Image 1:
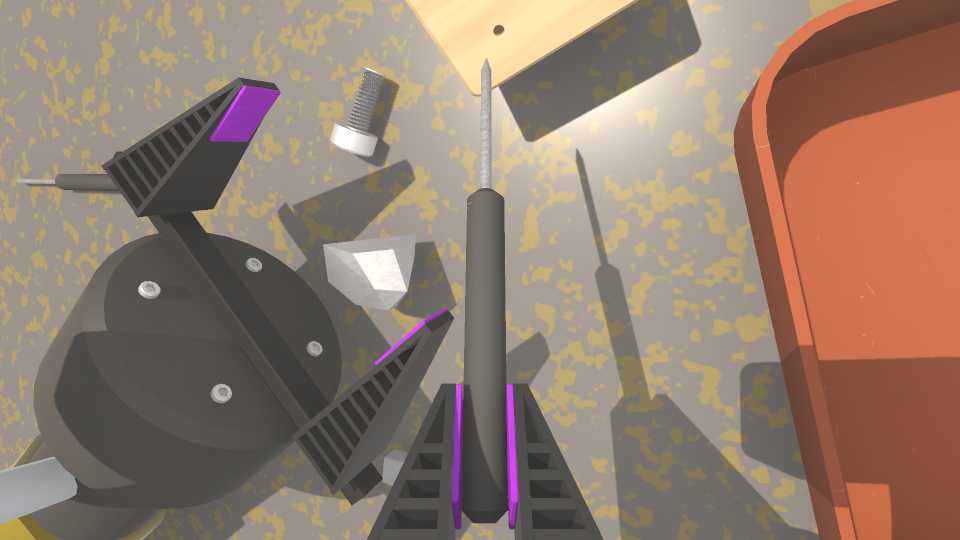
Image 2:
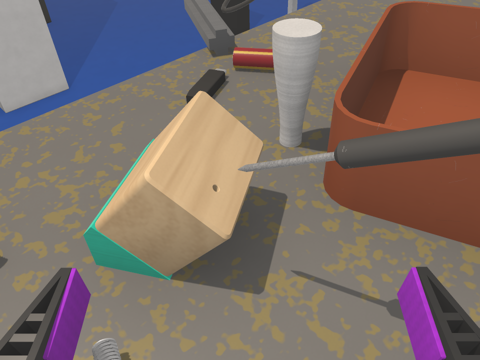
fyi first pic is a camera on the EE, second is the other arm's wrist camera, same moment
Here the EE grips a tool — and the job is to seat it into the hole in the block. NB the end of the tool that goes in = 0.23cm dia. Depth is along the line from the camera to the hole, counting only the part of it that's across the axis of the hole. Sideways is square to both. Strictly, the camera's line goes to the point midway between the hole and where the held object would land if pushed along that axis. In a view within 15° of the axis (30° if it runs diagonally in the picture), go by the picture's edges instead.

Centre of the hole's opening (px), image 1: (499, 31)
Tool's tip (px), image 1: (486, 58)
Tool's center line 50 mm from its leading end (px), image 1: (485, 262)
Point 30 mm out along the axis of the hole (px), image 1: (502, 86)
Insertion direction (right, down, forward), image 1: [0.00, -0.70, 0.71]
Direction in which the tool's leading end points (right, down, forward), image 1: [0.01, -0.92, 0.38]
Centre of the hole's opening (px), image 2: (216, 188)
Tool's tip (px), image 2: (238, 169)
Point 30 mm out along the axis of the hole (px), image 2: (273, 143)
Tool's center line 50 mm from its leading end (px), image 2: (395, 147)
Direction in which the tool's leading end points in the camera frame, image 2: [-0.75, 0.09, 0.65]
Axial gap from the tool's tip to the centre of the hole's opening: 15.5 mm
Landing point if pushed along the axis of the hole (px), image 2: (210, 191)
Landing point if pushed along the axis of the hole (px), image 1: (485, 32)
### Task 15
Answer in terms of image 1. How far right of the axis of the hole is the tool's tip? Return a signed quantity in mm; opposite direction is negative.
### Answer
-3.3
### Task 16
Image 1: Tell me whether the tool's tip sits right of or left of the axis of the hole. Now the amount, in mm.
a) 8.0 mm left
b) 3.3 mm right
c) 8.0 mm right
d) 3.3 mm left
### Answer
d
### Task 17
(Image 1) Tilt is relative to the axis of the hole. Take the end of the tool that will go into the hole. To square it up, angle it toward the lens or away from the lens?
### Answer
Away from the lens
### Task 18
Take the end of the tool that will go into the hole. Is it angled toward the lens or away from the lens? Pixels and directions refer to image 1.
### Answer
Toward the lens
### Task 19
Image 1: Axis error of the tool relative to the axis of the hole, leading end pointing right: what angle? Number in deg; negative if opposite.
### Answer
2
